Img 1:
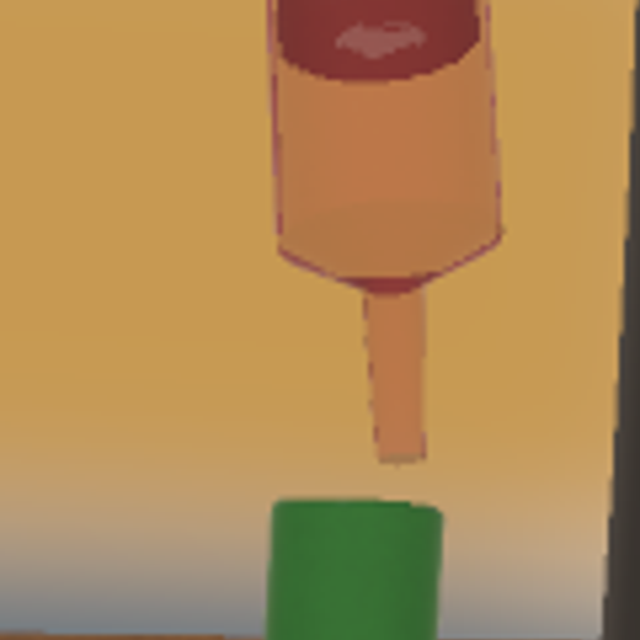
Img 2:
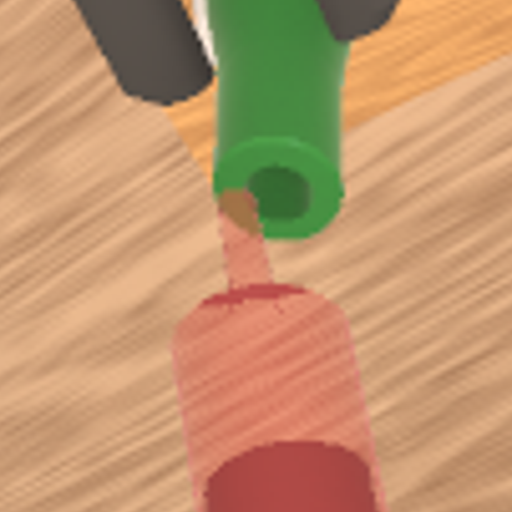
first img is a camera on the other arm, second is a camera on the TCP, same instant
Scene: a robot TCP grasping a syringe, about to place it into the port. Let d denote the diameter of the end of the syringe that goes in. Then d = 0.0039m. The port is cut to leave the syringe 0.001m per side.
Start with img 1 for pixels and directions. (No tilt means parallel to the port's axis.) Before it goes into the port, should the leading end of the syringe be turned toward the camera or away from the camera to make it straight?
away
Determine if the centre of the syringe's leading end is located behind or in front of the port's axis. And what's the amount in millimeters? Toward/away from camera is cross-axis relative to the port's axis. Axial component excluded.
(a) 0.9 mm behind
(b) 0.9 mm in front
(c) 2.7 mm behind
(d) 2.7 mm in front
d
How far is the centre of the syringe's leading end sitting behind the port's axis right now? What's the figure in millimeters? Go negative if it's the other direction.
-2.7
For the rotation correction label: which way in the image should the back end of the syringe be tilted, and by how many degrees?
Right, 6°
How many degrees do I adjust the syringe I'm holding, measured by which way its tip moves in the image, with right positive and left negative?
-6°
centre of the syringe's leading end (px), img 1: (400, 458)
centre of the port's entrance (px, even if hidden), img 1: (358, 505)
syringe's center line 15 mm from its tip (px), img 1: (389, 231)
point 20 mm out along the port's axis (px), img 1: (375, 192)
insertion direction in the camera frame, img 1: [-0.05, 1.00, 0.00]
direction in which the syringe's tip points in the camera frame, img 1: [0.04, 0.98, -0.17]
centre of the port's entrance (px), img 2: (278, 194)
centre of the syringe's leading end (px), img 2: (235, 202)
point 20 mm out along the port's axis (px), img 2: (275, 372)
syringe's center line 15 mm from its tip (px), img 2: (263, 350)
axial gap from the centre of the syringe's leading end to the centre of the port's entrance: 2.8 mm
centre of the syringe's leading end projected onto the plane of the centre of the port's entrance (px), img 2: (236, 178)
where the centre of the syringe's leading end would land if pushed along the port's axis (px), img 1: (398, 503)
